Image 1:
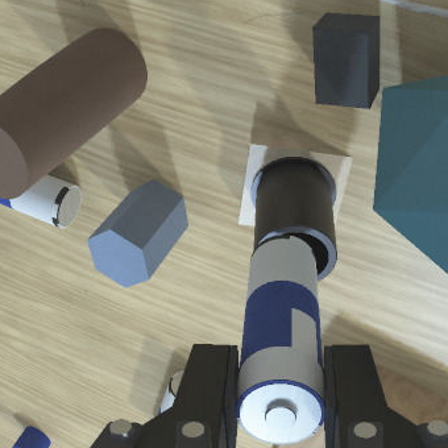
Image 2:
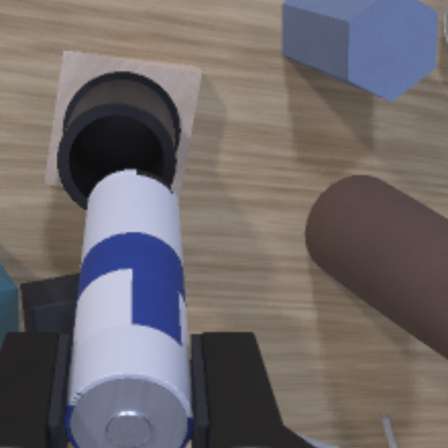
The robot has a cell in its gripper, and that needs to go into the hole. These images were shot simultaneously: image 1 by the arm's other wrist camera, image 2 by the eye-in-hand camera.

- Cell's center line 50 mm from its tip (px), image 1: x=281, y=361
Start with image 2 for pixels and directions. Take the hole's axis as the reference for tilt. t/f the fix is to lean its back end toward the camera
true
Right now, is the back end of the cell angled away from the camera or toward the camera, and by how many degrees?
Away from the camera, 13 degrees
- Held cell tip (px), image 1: x=283, y=263
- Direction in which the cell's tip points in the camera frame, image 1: [0.00, -0.45, 0.89]
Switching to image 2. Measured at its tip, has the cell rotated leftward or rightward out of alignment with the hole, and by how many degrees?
Leftward, 2°
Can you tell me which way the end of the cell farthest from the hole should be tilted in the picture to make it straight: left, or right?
Left
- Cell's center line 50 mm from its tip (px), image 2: x=130, y=347
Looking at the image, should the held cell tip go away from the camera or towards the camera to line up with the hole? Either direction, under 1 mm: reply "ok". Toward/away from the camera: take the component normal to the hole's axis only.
Towards
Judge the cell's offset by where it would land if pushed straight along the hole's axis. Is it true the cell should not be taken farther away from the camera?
Yes
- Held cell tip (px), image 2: x=133, y=209
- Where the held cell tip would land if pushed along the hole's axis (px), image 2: x=134, y=195
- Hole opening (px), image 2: x=116, y=162
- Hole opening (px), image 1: x=295, y=258
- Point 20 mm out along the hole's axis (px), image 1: x=296, y=300
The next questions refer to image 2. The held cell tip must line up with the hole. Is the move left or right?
Left
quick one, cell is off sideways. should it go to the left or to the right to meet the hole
to the left
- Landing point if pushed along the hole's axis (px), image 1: x=283, y=239
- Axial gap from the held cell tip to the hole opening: 12 mm
